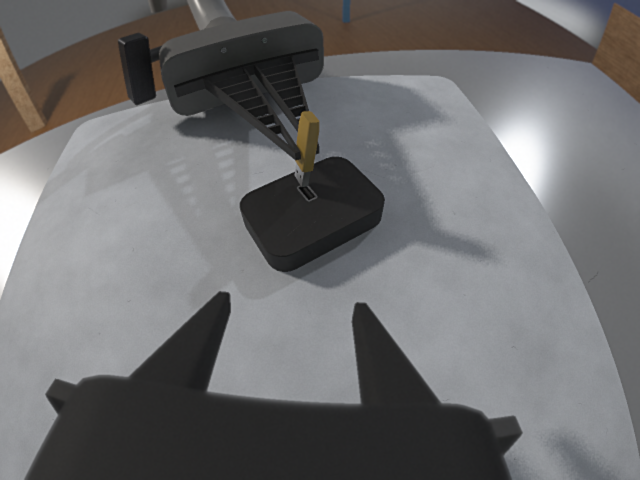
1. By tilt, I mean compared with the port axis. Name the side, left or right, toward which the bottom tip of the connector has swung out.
left
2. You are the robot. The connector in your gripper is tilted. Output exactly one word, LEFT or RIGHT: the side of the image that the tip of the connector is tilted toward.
LEFT
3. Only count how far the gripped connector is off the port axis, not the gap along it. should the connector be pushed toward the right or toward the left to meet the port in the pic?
toward the right
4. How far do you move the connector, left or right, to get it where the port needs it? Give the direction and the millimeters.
2.9 mm right
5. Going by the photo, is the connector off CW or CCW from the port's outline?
It's off 8° CW.
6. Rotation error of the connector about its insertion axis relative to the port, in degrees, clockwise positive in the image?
+8
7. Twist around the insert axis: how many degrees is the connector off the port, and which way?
8°, clockwise
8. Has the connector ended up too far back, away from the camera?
Yes
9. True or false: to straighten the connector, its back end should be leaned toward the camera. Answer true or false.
true
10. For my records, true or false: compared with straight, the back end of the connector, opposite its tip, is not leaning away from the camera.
False
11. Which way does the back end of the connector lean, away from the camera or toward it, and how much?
Away from the camera, 3 degrees.
